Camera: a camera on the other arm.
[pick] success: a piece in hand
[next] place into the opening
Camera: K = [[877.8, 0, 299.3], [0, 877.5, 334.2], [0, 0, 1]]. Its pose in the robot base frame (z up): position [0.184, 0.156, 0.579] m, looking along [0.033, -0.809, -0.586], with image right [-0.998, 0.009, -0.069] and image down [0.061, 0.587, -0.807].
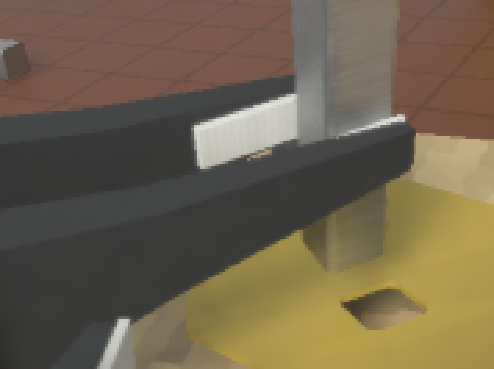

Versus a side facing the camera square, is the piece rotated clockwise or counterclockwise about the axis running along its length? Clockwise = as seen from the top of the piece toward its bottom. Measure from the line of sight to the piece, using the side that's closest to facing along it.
Counterclockwise
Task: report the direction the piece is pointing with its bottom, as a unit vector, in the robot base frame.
[0.03, -0.19, -0.98]
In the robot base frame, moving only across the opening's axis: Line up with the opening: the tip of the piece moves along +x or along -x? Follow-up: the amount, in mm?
-x, 9 mm
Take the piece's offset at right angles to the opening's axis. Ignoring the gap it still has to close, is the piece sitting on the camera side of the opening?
No
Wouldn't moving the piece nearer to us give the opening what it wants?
Yes
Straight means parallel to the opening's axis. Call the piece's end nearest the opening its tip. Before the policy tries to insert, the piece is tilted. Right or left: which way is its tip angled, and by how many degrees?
Left, 2 degrees
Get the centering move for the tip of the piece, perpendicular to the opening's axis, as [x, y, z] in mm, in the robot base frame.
[-8.5, 3.4, 0.0]
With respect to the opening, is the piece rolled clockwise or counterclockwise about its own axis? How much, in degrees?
Clockwise, 1°
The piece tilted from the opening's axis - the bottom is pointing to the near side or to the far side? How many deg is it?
Far side, 11°
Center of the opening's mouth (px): [382, 305]
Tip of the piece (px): [343, 244]
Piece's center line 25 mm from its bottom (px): [343, 153]
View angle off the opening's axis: 56°
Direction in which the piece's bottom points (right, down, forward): [0.03, 0.68, 0.73]
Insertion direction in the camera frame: [0.07, 0.81, 0.59]
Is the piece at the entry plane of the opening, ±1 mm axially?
No
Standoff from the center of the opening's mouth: 15 mm
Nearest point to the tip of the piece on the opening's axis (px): [382, 249]
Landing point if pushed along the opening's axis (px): [345, 299]
